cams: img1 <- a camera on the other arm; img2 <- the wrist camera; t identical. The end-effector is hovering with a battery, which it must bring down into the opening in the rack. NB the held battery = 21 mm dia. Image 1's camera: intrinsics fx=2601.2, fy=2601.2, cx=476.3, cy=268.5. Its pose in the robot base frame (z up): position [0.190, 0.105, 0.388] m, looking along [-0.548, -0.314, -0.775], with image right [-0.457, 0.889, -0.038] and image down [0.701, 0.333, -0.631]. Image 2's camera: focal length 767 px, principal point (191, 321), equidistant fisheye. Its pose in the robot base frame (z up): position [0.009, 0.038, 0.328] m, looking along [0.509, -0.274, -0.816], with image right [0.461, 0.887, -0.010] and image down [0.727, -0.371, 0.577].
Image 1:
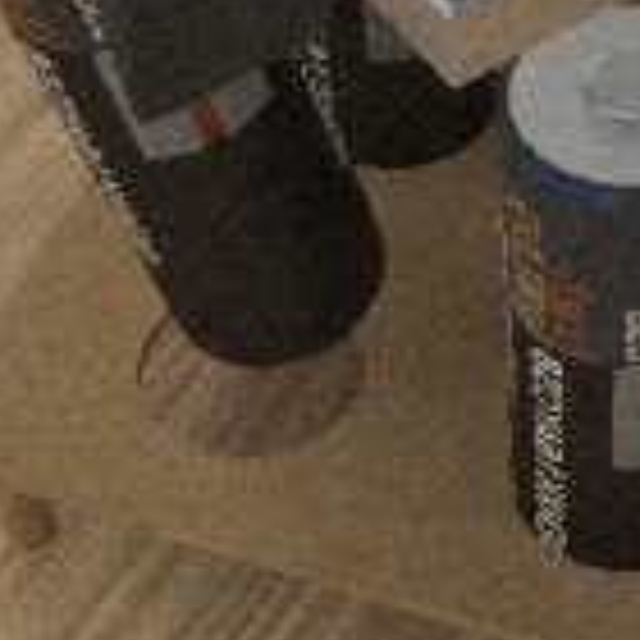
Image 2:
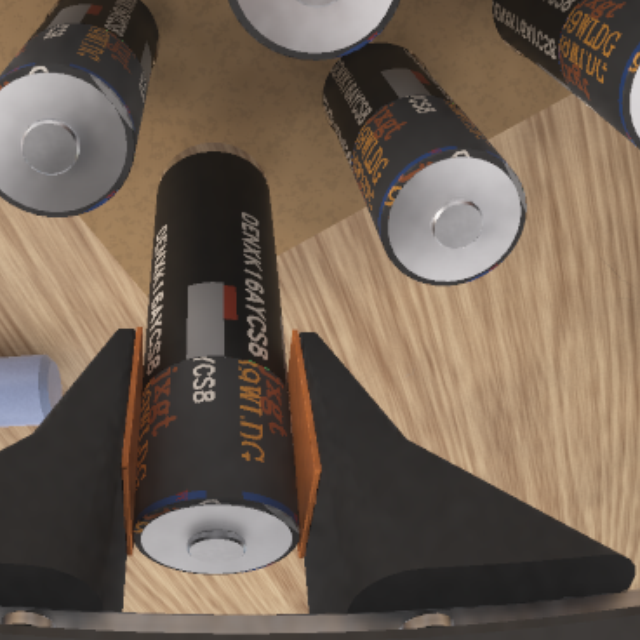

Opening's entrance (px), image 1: (251, 364)
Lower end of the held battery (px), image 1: (277, 272)
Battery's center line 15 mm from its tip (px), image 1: (234, 183)
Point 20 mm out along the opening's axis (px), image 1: (228, 231)
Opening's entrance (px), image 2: (213, 193)
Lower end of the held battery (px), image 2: (213, 196)
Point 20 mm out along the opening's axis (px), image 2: (215, 241)
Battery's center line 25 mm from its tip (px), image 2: (214, 290)
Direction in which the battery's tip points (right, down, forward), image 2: [0.01, -0.72, 0.69]
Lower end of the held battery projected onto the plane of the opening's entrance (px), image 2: (212, 173)
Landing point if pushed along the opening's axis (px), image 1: (288, 341)
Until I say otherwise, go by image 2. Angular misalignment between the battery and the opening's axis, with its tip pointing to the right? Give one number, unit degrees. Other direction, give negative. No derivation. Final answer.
1
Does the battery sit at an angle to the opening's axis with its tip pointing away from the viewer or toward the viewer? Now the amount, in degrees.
11° toward
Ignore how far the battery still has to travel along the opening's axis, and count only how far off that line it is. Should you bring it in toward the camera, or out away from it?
Out away from it
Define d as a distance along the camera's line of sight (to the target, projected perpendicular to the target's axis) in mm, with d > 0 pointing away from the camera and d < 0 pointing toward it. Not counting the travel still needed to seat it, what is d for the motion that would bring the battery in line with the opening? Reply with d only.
4.3
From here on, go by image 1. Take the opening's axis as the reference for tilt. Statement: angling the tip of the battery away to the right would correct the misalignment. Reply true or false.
false
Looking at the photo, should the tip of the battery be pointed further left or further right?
It should be pointed further left.
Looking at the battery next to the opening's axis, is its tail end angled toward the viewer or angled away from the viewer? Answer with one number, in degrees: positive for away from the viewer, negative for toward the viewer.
-5
